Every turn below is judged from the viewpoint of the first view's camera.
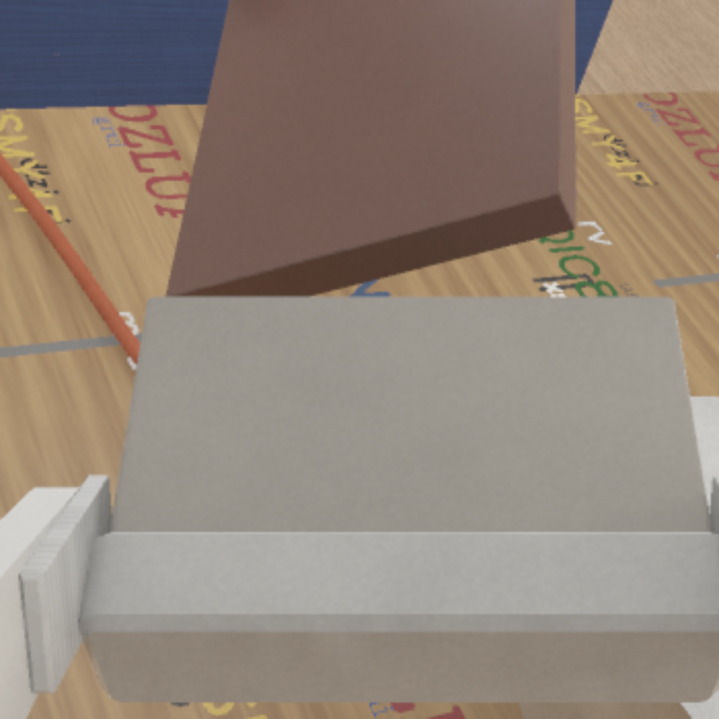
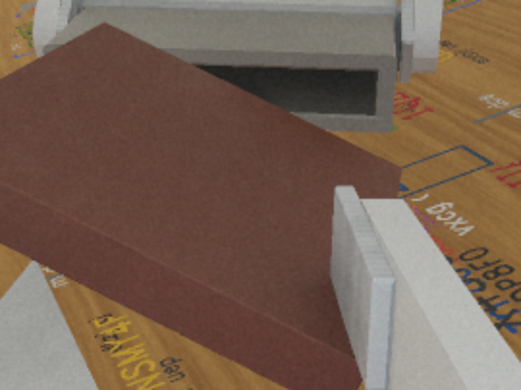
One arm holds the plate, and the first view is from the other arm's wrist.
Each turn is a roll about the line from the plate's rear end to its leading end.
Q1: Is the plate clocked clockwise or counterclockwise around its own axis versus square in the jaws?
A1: Counterclockwise
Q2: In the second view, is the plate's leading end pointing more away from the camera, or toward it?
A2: Away
